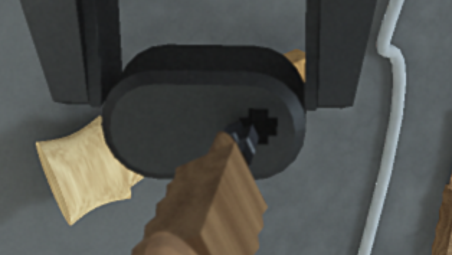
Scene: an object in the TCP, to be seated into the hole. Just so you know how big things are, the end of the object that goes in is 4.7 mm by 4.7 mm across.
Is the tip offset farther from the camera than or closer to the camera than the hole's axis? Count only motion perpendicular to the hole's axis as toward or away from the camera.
farther
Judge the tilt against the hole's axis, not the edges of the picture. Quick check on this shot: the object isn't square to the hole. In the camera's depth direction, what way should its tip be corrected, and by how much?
Toward the camera, 4°
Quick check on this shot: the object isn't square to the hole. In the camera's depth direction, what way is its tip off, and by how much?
Away from the camera, 4°
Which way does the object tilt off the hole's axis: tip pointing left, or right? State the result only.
right
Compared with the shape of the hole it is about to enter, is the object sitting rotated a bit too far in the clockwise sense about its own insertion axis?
No
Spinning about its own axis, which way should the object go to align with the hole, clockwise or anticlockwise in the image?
It should go clockwise.
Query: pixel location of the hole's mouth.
(258, 126)
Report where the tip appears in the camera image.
(240, 137)
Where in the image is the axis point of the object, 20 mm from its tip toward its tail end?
(224, 180)
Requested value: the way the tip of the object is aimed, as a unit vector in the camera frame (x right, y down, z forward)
[0.03, -0.34, 0.94]
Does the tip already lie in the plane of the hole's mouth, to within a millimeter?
yes
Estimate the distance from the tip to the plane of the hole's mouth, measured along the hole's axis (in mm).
0.8
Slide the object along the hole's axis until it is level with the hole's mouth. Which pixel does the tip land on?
(240, 135)
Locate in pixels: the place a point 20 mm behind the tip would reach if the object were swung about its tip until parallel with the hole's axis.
(230, 192)
